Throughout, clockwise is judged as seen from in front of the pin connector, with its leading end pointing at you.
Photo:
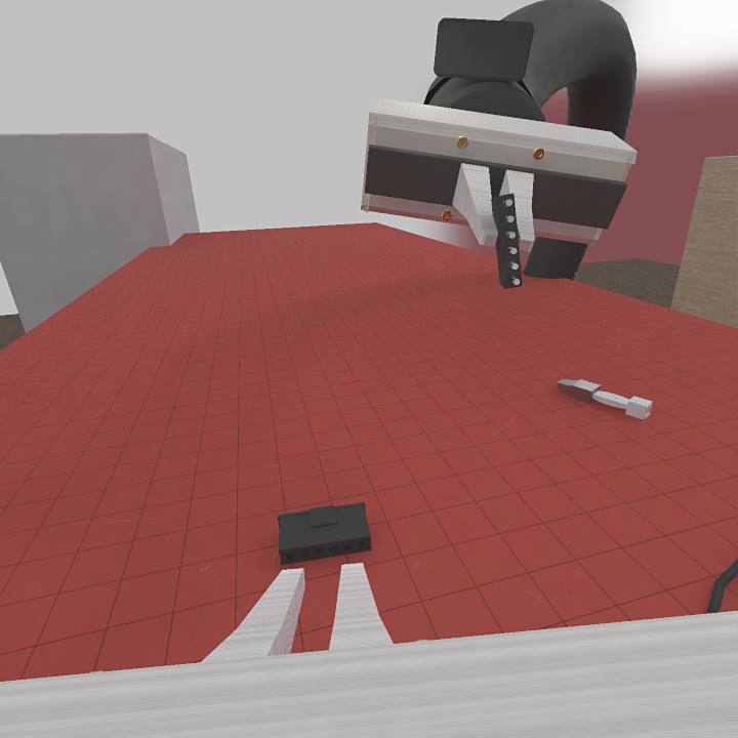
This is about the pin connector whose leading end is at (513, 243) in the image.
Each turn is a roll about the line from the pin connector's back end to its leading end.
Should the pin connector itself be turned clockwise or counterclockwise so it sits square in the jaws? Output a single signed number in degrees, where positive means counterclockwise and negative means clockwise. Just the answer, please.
-19
